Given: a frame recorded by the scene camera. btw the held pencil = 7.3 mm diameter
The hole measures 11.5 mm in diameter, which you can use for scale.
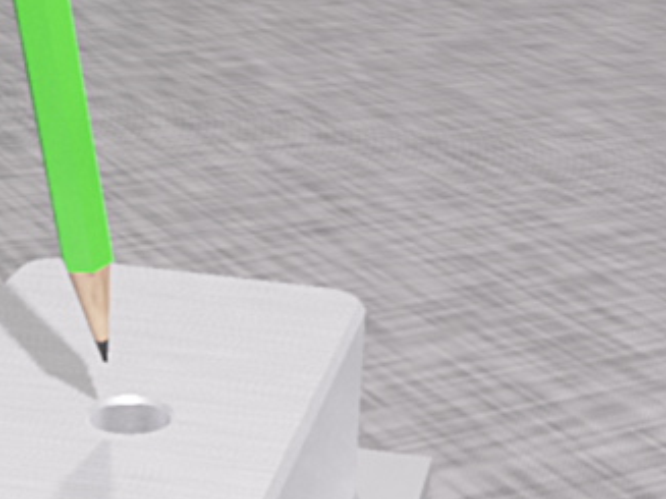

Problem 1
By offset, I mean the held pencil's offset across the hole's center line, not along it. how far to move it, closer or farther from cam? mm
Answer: farther, 3.2 mm
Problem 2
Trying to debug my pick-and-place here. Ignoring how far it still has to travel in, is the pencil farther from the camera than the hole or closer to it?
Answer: Closer
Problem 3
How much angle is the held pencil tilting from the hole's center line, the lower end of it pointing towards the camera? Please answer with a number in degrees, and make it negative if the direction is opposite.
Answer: -11
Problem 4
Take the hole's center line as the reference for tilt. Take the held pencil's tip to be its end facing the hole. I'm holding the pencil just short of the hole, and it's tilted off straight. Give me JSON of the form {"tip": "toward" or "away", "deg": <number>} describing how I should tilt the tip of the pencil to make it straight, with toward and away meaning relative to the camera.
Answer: {"tip": "toward", "deg": 11}
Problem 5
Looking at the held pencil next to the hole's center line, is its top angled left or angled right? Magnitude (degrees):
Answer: left, 8°
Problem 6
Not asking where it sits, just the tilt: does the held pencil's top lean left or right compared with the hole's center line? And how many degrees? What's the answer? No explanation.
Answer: left, 8°
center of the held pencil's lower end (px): (105, 361)
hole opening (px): (130, 414)
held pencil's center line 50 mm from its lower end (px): (46, 35)
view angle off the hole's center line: 65°
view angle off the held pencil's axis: 56°
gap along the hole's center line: 9.8 mm
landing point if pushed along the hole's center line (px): (105, 424)
